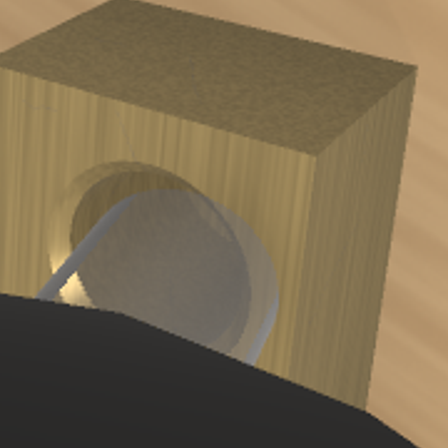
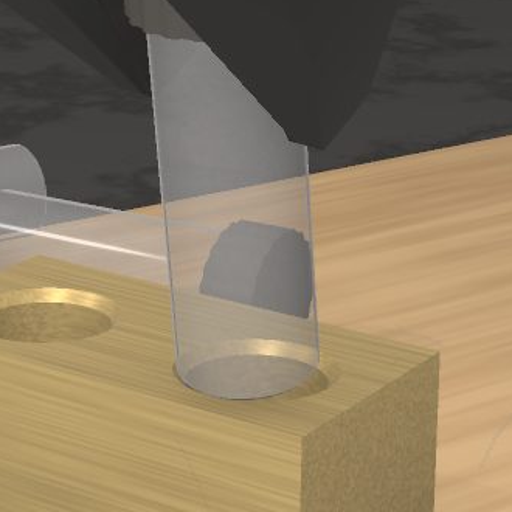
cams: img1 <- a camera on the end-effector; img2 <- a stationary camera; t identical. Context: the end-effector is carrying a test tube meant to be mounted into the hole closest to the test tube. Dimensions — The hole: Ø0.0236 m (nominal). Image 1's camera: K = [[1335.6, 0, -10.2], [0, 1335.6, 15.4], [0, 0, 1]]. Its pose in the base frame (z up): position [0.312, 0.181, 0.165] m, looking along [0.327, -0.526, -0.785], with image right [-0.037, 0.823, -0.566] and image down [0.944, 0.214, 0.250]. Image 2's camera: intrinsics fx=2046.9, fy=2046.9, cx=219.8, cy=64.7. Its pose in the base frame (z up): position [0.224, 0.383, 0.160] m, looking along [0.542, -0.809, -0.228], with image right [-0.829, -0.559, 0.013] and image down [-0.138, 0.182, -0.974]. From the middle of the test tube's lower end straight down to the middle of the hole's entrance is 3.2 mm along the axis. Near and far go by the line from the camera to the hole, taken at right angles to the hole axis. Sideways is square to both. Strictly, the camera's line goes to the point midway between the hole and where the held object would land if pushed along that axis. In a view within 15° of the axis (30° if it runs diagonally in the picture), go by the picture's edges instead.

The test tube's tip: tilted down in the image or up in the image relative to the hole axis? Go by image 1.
up
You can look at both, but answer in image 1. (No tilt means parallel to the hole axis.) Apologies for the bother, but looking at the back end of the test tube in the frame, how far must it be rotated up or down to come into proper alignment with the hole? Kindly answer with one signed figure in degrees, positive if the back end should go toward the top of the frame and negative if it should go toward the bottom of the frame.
+8°
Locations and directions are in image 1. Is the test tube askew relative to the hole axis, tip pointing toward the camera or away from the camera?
away
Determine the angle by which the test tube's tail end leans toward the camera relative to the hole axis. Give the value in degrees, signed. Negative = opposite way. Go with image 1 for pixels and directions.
7
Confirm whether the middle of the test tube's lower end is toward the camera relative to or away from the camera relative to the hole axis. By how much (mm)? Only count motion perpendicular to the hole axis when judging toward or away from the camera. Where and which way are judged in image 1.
toward, 5.8 mm
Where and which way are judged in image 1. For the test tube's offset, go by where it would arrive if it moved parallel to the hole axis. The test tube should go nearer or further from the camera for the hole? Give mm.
Further, 5.8 mm.
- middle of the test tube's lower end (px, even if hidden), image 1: [181, 278]
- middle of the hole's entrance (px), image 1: [144, 268]
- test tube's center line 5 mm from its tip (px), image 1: [169, 297]
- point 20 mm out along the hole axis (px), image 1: [57, 342]
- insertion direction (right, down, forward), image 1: [0.57, -0.25, 0.79]
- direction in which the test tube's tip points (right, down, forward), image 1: [0.41, -0.26, 0.88]
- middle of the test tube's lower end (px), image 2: [248, 365]
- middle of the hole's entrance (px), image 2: [256, 369]
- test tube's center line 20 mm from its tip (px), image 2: [240, 255]
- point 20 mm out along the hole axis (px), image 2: [258, 252]
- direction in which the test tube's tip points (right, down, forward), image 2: [0.07, 0.92, 0.38]
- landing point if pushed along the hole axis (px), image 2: [248, 384]
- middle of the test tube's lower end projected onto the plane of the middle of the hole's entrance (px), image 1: [194, 266]
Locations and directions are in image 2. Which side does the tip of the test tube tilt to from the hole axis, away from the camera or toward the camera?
away
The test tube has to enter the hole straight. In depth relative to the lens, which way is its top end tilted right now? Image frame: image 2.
Toward the lens
